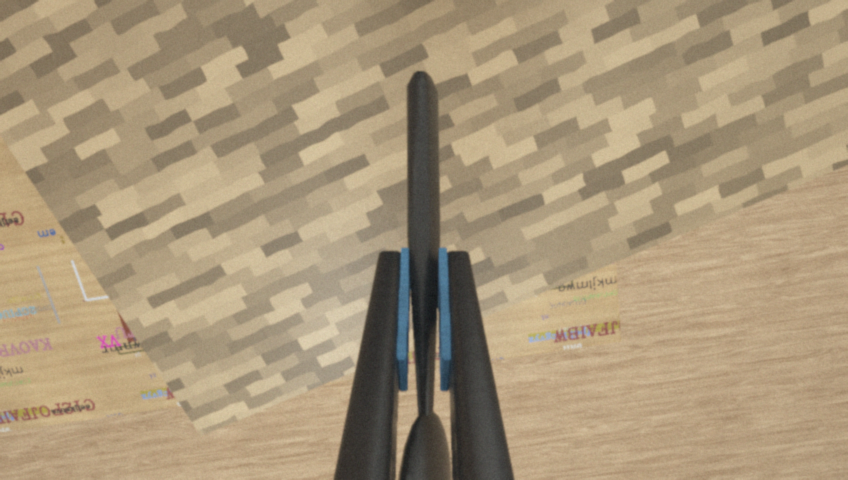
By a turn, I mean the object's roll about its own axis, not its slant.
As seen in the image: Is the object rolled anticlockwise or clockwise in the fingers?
Anticlockwise
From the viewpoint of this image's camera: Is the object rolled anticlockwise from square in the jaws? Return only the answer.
Yes
